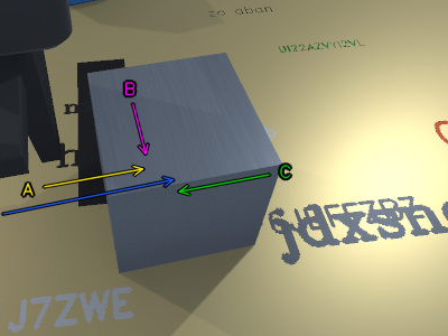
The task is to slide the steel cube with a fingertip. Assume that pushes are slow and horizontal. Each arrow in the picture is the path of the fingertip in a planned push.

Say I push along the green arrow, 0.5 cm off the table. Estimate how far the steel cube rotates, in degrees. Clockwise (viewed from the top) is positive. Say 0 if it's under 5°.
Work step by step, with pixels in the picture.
The push goes from (269, 174) to (179, 191).
In the picture, it goes mostly left.
The center of mass is at (173, 161). Projected to the push's height, it's at (171, 192).
The push's line passes through the center of mass.
Pushing left, through the center of mass, slides it with almost no turn.
Answer: 0
